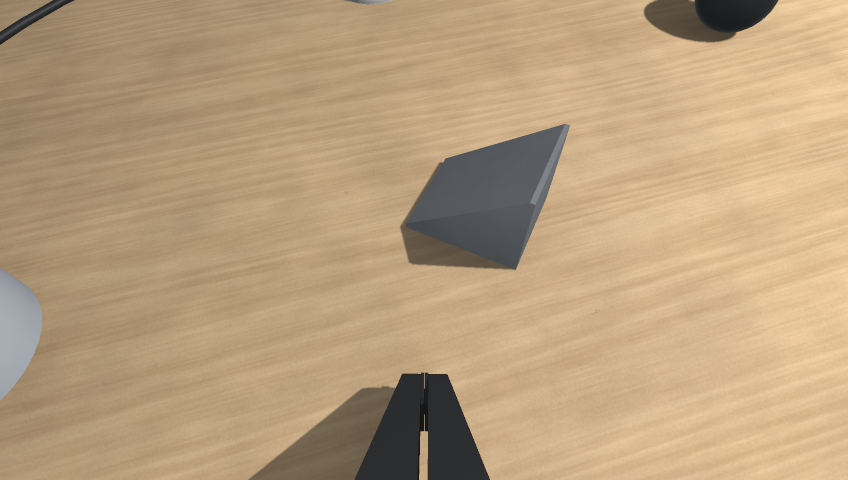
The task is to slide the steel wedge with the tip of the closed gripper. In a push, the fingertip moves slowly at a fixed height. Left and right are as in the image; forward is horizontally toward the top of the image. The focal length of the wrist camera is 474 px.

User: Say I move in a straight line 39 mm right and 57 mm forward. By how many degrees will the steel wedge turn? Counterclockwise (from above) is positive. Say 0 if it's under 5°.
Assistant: 12

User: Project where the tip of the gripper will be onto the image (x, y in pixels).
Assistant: (519, 244)
